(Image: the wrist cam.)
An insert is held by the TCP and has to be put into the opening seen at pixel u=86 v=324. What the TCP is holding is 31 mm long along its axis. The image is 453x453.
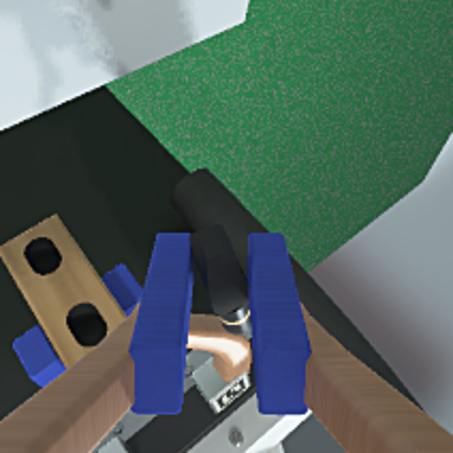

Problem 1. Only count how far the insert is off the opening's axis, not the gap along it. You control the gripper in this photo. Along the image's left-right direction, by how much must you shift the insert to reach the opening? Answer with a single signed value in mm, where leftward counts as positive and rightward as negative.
+31.4 mm
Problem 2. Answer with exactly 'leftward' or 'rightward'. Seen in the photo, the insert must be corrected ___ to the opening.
leftward
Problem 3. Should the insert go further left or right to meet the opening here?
left
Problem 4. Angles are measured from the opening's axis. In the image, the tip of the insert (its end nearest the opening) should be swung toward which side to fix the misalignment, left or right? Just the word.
left
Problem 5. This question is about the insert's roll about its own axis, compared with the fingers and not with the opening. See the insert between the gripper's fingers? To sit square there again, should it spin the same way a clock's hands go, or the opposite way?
It should spin the same way as a clock's hands, by 20°.
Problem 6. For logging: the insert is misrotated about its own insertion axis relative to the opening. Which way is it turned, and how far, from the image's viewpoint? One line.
clockwise 17 degrees
